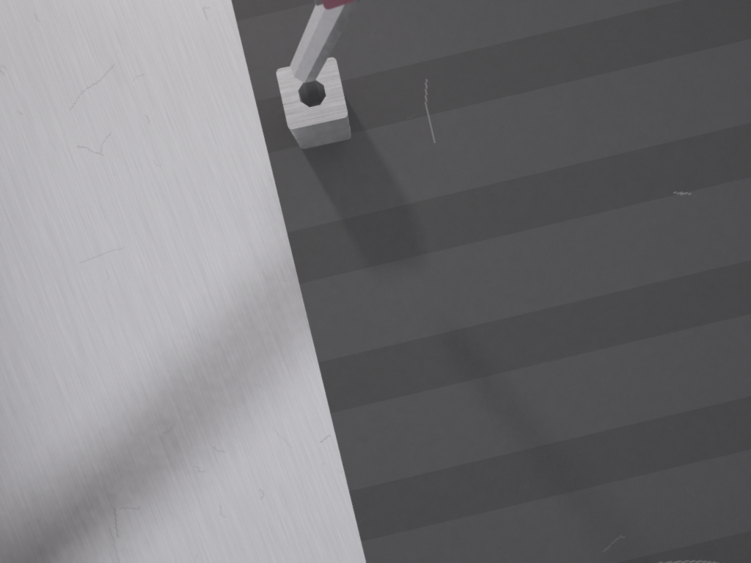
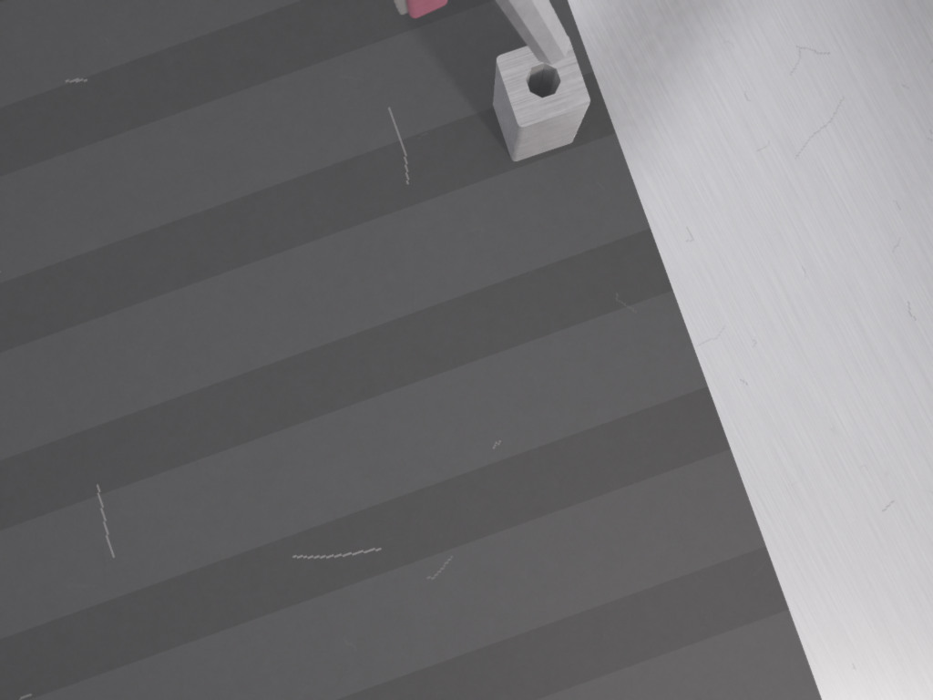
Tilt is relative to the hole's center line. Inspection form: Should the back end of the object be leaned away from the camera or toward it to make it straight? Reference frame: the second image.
The back end should be leaned 10° away from the camera.
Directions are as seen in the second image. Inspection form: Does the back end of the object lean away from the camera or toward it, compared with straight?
The back end leans 10° toward the camera.
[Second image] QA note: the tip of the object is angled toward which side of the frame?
Right
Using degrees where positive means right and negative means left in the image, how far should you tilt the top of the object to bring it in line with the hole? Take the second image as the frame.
14°
